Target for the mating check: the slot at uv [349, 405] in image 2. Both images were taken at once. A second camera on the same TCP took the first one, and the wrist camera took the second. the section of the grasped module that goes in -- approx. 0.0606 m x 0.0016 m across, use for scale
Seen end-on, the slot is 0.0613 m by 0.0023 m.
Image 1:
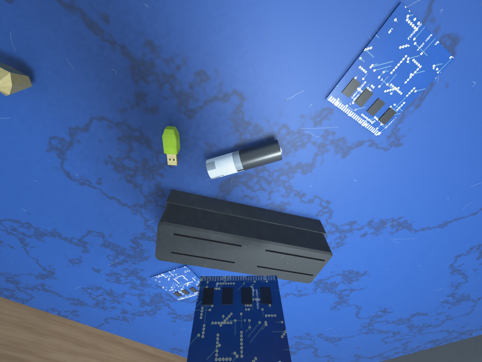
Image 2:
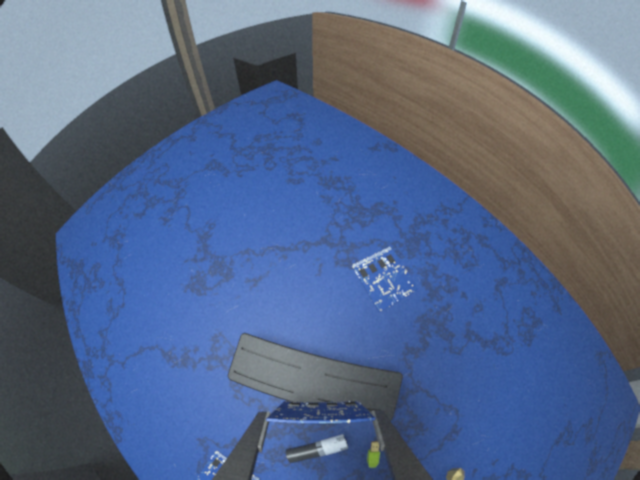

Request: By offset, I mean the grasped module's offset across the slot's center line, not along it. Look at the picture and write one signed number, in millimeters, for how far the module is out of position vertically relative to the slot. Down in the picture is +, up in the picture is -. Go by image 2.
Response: -9 mm

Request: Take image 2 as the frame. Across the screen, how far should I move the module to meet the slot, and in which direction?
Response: 27 mm to the right

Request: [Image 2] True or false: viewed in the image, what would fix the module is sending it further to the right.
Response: True

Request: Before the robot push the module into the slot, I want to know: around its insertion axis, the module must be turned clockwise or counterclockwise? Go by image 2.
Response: Clockwise

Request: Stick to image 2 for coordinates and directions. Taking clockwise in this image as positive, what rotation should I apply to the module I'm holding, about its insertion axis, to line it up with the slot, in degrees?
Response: +15°
